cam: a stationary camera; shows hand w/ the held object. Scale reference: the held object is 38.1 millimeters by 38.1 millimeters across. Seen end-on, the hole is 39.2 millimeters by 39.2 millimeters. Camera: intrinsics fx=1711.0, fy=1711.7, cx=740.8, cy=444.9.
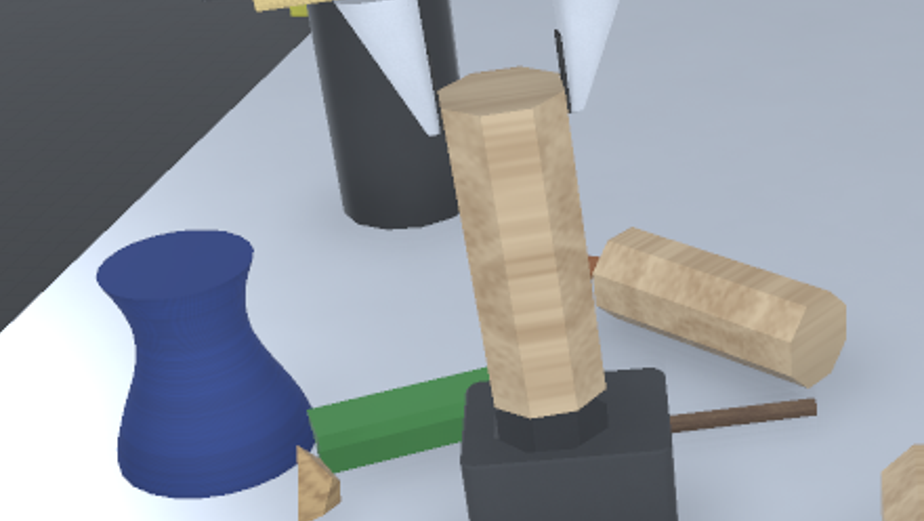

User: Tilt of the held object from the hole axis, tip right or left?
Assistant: Right
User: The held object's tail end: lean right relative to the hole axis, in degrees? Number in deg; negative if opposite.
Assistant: -2
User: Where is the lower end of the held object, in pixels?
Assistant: (548, 386)
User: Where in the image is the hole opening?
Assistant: (551, 420)
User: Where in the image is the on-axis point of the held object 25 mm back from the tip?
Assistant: (537, 322)
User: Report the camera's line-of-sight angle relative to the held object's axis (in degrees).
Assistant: 60
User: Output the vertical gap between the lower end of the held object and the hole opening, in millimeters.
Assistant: 13.4
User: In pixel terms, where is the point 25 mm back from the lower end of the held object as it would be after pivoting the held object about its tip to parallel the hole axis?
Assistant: (540, 322)
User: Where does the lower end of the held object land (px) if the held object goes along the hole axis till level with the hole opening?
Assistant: (552, 419)
